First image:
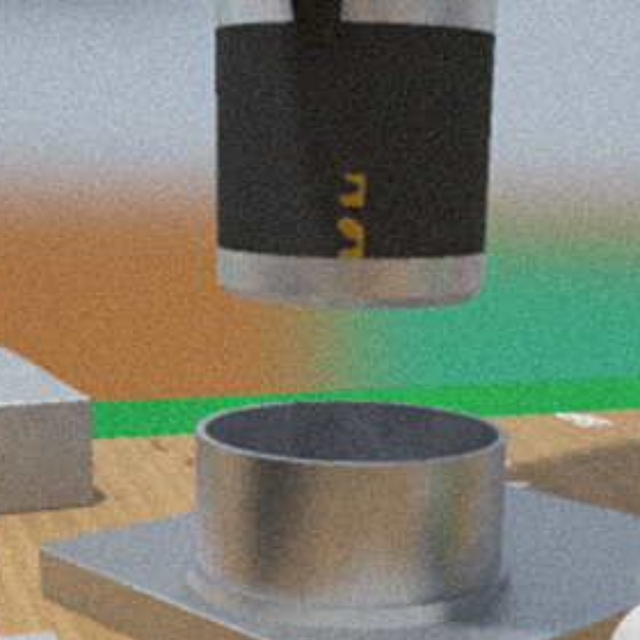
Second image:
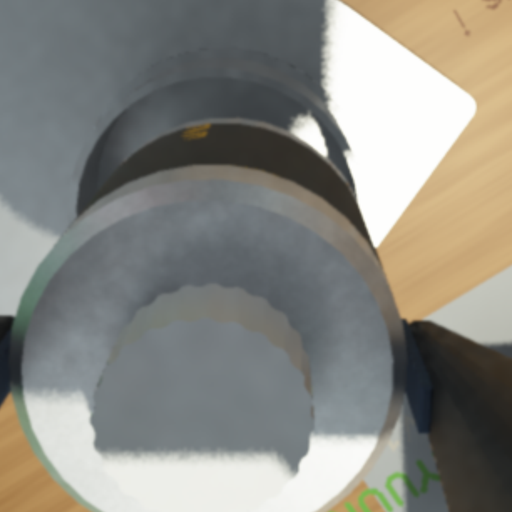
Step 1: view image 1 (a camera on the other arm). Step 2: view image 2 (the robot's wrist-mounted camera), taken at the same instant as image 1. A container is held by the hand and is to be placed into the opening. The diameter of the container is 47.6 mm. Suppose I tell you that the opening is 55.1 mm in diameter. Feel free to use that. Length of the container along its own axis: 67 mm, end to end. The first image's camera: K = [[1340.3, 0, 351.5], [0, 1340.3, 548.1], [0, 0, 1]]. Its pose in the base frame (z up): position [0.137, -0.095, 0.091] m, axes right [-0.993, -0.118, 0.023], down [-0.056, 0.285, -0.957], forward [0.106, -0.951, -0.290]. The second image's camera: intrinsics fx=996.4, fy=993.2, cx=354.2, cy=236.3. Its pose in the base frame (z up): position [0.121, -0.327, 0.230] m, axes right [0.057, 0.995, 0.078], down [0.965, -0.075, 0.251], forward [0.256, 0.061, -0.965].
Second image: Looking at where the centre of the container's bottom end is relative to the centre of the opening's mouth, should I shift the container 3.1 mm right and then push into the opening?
Not yet. That move goes the wrong way. Shift the container 3.1 mm left. Then slide it straight in.
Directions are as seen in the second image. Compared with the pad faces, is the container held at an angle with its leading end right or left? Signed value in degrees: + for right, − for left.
0.0
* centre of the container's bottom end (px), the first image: (350, 294)
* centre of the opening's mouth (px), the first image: (351, 428)
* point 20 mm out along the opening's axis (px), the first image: (354, 321)
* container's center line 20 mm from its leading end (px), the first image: (352, 179)
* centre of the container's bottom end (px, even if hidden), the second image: (230, 253)
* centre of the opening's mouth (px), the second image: (219, 218)
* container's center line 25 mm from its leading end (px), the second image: (222, 299)
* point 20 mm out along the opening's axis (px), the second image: (213, 244)
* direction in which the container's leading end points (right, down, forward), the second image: [-0.08, -0.25, 0.96]
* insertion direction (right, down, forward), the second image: [-0.08, -0.25, 0.96]
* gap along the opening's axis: 25.2 mm
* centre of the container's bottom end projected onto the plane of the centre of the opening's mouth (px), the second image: (235, 219)
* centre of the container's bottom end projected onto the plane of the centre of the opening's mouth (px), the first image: (347, 432)
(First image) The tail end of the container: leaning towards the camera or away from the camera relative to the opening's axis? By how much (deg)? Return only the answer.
0.0°
